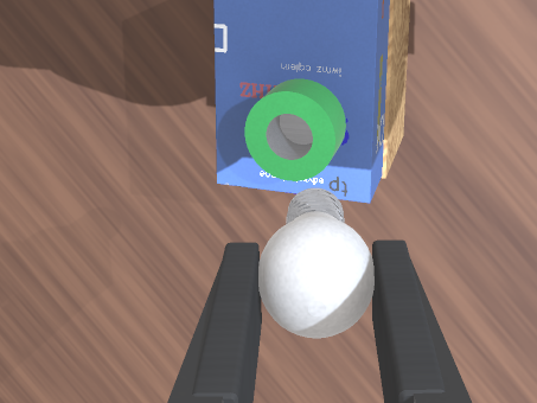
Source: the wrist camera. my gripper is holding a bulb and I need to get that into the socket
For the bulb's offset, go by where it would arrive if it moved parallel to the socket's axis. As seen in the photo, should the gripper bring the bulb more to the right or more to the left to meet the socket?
It should bring it more to the left.
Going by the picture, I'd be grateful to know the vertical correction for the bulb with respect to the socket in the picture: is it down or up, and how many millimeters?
Up, 1 mm
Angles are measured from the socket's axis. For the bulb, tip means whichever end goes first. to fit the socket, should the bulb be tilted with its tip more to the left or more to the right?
right
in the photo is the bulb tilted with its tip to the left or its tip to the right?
left
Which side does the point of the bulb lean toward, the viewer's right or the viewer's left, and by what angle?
The viewer's left, 15.0°
